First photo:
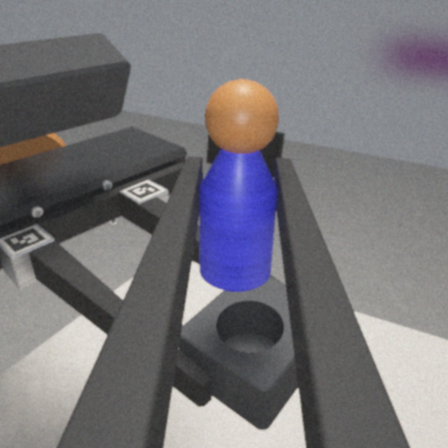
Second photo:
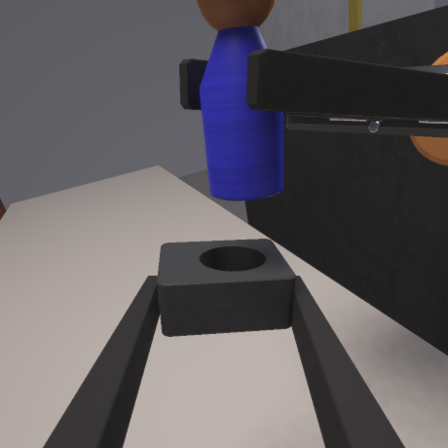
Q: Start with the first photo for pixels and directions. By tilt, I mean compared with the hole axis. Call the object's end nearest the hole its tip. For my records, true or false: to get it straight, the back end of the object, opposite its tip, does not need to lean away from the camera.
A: True
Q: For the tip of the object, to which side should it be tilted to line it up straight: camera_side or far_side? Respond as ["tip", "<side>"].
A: ["tip", "far_side"]
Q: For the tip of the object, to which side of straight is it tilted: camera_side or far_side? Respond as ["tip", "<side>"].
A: ["tip", "camera_side"]
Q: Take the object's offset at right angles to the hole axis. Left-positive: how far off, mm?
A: 4.5 mm
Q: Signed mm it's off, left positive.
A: 4.5 mm
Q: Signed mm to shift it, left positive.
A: -4.5 mm
